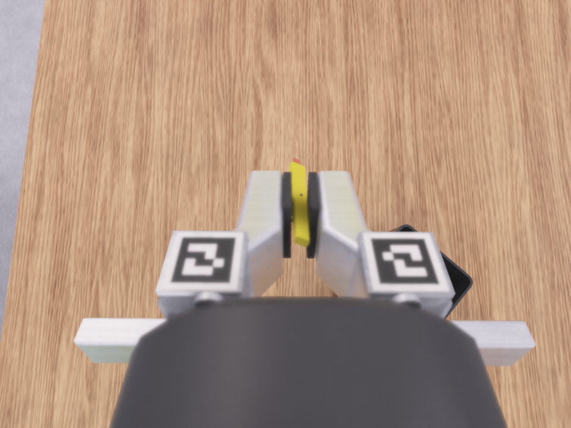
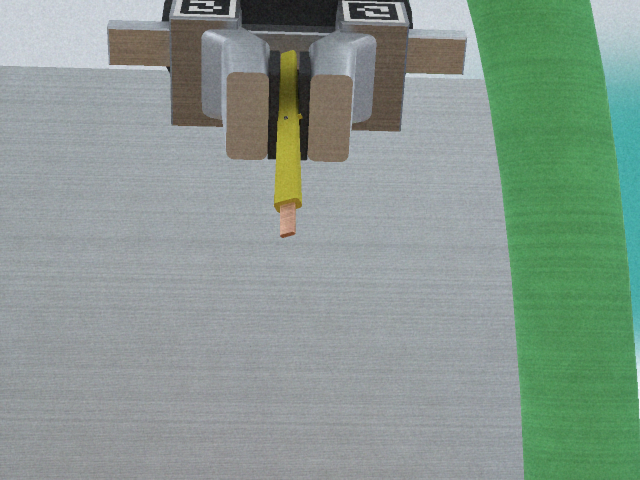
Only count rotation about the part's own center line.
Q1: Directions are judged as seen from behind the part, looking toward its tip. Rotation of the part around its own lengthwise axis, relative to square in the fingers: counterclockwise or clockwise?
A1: Clockwise
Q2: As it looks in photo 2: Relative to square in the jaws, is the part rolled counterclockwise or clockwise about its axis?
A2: Counterclockwise
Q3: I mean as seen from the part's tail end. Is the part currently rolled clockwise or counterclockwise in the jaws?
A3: Clockwise
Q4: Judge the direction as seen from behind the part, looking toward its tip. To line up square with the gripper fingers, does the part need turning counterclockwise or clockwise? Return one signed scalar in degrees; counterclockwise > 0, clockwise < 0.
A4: 23
